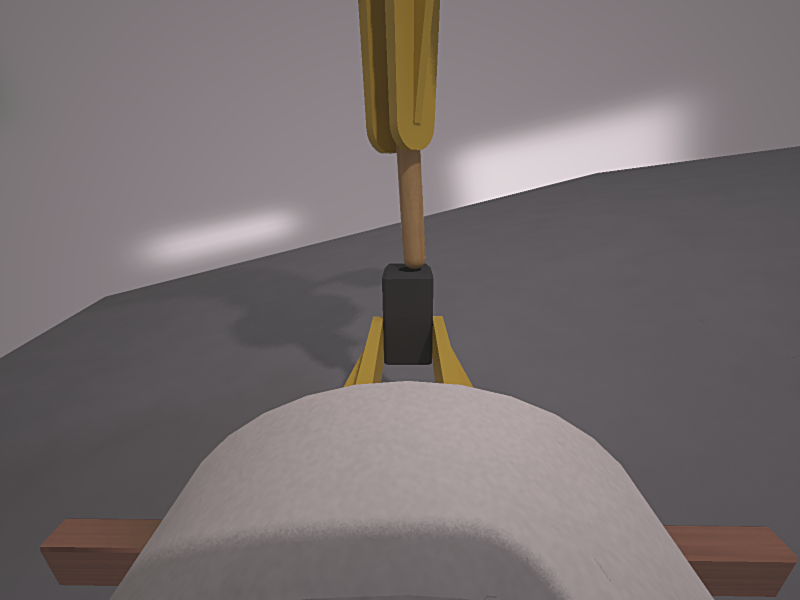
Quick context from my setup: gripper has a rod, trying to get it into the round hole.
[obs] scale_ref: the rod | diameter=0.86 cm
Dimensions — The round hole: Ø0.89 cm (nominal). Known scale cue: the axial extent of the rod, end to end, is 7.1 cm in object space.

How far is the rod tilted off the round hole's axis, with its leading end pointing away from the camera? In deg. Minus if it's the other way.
-3

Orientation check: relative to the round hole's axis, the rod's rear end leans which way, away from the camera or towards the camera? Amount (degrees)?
Away, 3 degrees

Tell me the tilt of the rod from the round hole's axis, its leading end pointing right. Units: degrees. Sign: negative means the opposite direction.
3

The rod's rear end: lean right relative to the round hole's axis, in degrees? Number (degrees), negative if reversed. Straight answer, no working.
-3

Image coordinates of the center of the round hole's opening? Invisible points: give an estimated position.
(409, 269)

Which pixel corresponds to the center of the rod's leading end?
(415, 268)

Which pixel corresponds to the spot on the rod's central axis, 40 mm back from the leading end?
(408, 157)

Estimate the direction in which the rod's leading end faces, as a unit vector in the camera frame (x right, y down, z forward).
[0.07, 0.97, 0.24]

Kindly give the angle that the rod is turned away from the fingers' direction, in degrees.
5 degrees

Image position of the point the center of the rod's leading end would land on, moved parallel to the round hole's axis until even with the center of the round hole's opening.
(415, 269)

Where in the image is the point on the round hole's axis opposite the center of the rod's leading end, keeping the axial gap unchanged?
(409, 268)

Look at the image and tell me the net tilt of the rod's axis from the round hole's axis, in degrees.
5 degrees
